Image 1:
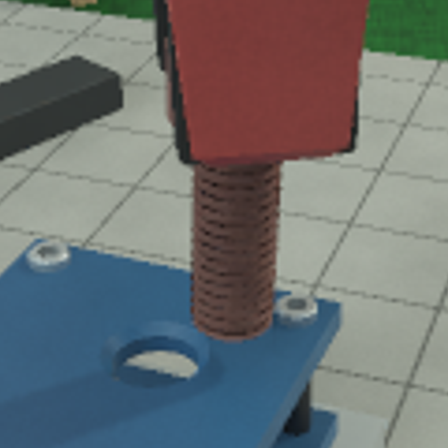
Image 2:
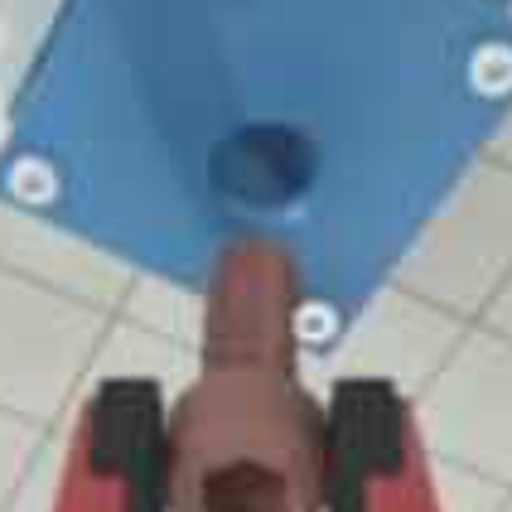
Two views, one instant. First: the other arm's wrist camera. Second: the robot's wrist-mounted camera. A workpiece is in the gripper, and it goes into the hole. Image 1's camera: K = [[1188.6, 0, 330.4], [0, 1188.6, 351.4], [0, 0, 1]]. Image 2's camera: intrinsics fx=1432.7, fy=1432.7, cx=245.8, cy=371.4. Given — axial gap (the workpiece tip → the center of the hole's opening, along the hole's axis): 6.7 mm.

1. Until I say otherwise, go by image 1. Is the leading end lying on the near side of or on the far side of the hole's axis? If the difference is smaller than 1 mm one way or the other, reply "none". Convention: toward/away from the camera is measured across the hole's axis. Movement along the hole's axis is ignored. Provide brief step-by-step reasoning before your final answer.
Image 1: leading end at (232,318), hole at (154,353)
Image 2: leading end at (252,272), hole at (271,172)
Let g be the gap along the axis, d the offset away from image 1's camera, and s the offset to the right in image 1
s ≈ 11.5 mm
In image 1 it looks 4.0 mm out along the axis: 0.8 g + 0.6 d - 0.02 s = 4.0
In image 2 it looks -2.9 mm across the axis (right is positive): 0.99 d - 0.11 s = -2.9
Solving: g = 6.5 mm, d = -1.7 mm
Answer: near side
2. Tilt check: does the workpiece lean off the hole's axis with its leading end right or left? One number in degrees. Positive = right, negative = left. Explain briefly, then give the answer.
Leading end at (232,318)
20 mm back along its center line: (236,198)
If it were straight, that would be at (227,197)
The difference has a component of 8.6 px right
At about 7.48 px/mm, that's 8.6 / 7.48 = 1.1 mm
Its back end leans asin(1.1 / 20) = 3° that way, so its leading end points left
Answer: -3
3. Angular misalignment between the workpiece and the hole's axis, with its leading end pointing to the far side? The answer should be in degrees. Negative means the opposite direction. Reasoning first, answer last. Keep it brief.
If it were straight, the workpiece would be seen about 54° from end-on
It's seen about 54° from end-on
Its back end leans 54 - 54 = 0°
Answer: 0
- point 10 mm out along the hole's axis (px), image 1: (150,297)
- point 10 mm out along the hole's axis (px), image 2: (272,208)
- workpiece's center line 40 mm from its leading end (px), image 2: (245,475)
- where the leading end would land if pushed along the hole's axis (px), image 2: (252,247)
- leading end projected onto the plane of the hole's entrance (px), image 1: (233,355)
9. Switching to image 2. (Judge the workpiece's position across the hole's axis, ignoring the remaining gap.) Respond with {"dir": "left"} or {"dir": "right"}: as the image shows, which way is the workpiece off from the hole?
{"dir": "left"}
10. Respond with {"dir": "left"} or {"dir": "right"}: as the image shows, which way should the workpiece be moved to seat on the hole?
{"dir": "right"}
